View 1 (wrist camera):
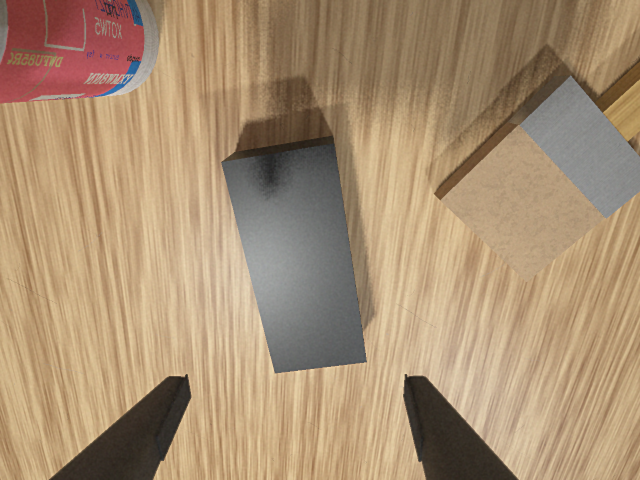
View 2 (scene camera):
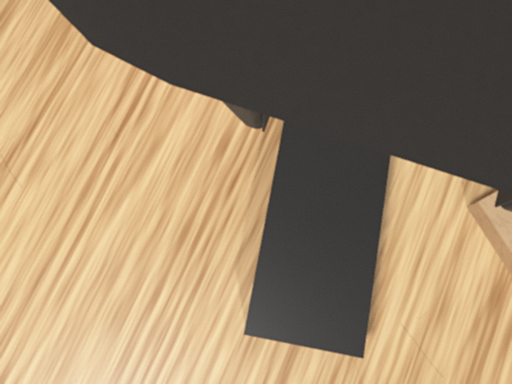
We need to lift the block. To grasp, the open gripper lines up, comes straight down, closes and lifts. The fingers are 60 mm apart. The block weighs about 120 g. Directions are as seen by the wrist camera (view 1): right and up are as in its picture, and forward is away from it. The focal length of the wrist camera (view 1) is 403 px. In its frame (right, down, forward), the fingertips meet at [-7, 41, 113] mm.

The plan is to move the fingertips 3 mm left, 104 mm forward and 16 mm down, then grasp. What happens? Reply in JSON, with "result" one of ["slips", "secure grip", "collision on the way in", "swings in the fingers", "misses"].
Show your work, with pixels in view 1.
Open fingertips: [246, 345] and [357, 344]
Their height above the table: 11 mm
Way in: a finger hits the block at [360, 355].
Answer: {"result": "collision on the way in"}

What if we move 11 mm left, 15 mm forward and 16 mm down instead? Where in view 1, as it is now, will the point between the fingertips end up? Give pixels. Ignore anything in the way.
[265, 417]
